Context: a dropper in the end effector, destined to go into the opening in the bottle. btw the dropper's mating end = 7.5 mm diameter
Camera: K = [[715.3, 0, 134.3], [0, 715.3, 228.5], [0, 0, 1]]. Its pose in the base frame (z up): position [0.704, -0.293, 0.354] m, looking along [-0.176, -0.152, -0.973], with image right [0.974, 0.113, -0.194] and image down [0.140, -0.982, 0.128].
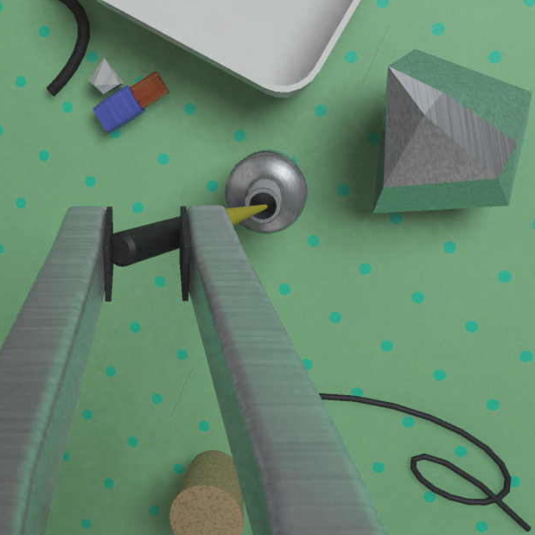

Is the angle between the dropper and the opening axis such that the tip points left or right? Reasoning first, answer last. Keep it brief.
Tip at (265,206)
50 mm back along its center line: (196,227)
If it were straight, that would be at (261,225)
The difference has a component of 66.5 px left
At about 3.81 px/mm, that's 66.5 / 3.81 = 17.5 mm
Its rear end leans asin(17.5 / 50) = 20° that way, so its tip points right
Answer: right
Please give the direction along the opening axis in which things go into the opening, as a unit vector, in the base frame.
[0.00, 0.00, -1.00]
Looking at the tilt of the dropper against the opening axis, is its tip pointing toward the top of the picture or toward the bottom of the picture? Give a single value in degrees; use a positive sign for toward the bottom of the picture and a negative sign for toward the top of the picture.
-1
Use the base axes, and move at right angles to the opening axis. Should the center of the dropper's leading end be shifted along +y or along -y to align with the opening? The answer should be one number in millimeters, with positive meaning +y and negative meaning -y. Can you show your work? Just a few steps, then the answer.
Move right ≈ -0.8 mm, along [0.99, 0.12, 0.00]
Move toward the bottom of the picture ≈ 0.0 mm, along [0.12, -0.99, 0.00]
y: -0.8 × 0.12 + 0.0 × -0.99 = -0.1 mm
Answer: -0.1
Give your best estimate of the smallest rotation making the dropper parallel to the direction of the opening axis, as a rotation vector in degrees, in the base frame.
[-4, 20, 0]
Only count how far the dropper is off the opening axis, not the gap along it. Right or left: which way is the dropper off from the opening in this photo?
It's off to the right.
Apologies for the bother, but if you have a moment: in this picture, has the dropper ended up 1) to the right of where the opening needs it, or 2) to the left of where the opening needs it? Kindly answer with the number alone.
1
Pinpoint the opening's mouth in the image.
(262,205)
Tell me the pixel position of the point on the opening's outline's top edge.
(263,192)
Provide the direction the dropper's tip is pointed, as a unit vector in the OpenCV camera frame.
[0.52, -0.14, 0.84]
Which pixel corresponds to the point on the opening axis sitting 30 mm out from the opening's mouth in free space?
(260,215)
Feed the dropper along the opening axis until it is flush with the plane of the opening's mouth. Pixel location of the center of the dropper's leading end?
(265,205)
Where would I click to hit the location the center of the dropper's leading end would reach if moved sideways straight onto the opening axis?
(262,206)
